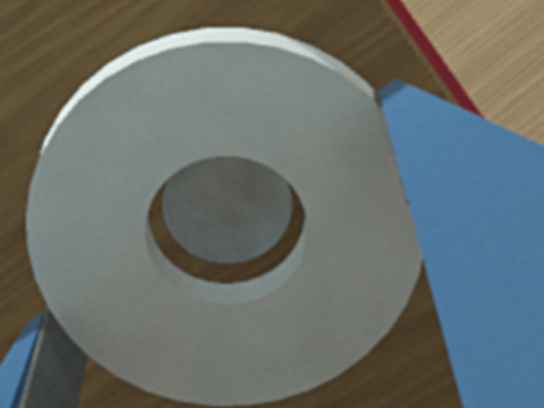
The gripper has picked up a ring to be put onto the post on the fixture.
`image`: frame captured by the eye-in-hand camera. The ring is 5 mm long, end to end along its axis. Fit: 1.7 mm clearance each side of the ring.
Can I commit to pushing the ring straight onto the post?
Yes. It's lined up and straight, so push it straight on.

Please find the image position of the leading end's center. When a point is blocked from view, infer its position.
[226, 212]

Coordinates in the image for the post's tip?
[227, 204]

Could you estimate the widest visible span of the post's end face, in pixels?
129 px

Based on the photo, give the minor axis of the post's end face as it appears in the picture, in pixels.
118 px

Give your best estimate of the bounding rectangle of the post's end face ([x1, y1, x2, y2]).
[162, 144, 291, 263]

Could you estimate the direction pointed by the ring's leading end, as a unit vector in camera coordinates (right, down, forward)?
[0.00, -0.30, 0.96]

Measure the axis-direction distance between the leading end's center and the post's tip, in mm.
2.7 mm

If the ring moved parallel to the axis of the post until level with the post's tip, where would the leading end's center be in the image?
[226, 204]

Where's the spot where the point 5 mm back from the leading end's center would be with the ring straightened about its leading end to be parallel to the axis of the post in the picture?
[226, 229]
